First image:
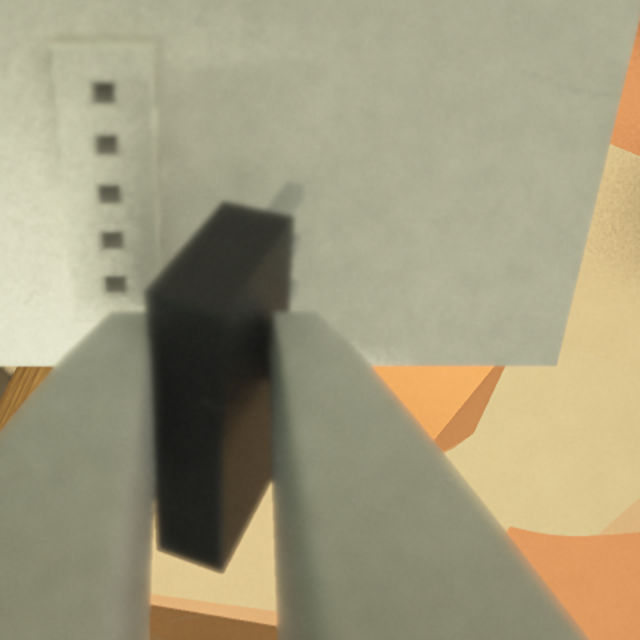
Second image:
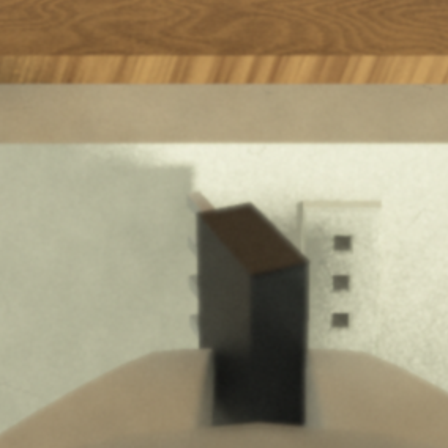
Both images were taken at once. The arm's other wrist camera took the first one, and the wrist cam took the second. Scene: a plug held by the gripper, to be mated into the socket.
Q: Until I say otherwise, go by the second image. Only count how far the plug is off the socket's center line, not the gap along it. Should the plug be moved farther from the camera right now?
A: Yes

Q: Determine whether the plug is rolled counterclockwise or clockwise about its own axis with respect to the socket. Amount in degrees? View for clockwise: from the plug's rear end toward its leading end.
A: 0°

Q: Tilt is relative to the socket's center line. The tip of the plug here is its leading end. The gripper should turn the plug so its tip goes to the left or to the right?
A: So the tip goes to the right.

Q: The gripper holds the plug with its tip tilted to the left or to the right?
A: The tip is tilted to the left.

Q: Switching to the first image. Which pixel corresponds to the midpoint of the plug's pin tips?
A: (289, 285)

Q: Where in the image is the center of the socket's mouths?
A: (109, 196)

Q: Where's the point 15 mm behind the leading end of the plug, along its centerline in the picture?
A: (227, 382)

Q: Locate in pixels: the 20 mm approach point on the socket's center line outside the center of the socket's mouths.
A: (84, 327)

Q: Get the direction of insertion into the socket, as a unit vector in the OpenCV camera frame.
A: [0.00, -0.52, 0.85]

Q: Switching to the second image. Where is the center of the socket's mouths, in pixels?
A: (340, 321)

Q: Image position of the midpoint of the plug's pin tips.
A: (195, 280)

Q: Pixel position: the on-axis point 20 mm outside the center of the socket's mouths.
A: (354, 429)

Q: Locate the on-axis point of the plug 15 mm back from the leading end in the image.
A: (247, 349)

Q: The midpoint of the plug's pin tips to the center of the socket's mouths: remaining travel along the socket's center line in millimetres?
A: 3.6 mm

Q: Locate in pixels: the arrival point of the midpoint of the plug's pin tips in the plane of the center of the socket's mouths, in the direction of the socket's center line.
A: (196, 264)

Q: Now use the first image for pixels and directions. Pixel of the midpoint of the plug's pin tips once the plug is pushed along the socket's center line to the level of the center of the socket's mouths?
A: (287, 264)
